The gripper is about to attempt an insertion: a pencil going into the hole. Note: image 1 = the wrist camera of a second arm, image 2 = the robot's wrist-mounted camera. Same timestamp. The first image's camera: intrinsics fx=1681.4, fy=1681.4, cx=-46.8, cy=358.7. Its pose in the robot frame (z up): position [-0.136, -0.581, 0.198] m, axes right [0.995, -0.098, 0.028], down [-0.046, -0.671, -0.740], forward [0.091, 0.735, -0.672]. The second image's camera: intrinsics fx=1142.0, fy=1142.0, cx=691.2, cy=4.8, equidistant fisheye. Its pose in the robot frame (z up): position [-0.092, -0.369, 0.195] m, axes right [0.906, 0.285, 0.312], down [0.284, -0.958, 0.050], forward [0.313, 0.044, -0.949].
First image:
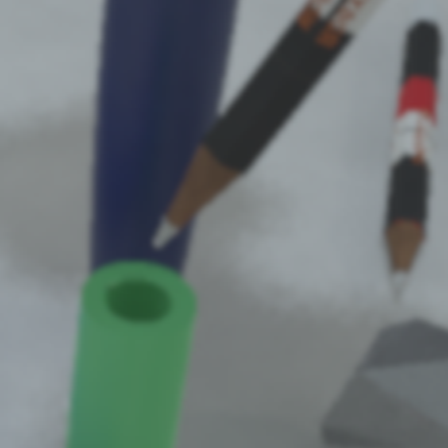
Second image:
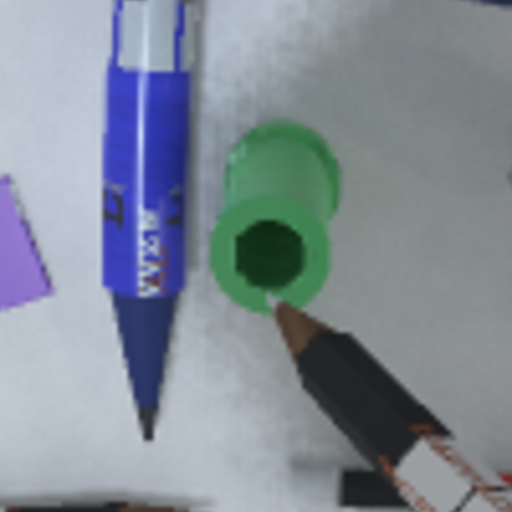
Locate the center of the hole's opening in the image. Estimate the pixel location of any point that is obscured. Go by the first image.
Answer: [138, 299]
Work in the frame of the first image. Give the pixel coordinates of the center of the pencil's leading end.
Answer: [156, 244]
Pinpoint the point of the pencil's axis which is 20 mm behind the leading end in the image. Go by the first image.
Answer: [243, 132]
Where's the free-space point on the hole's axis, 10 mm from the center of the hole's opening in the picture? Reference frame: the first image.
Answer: [146, 241]
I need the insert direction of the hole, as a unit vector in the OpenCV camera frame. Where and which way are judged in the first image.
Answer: [-0.03, 0.74, 0.67]
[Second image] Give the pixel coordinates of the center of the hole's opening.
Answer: [269, 255]
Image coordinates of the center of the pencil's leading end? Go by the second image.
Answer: [269, 296]
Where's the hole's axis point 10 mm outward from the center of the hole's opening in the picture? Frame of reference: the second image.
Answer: [266, 277]
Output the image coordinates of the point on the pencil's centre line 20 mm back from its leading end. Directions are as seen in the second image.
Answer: [340, 375]
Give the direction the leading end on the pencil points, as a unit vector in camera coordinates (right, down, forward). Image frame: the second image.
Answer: [-0.66, -0.22, 0.72]
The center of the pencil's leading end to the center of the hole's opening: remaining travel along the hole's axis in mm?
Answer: 11.0 mm
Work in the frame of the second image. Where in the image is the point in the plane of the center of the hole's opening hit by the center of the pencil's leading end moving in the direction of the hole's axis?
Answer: [273, 271]
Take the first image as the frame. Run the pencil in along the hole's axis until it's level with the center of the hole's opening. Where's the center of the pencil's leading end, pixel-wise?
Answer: [147, 308]
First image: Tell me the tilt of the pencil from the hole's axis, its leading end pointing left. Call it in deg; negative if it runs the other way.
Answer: 26
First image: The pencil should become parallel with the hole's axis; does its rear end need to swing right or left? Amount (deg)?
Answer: 26° left
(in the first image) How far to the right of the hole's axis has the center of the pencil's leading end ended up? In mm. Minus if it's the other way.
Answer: 1.3
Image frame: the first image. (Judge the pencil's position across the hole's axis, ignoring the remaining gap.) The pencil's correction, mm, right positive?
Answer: -1.3 mm
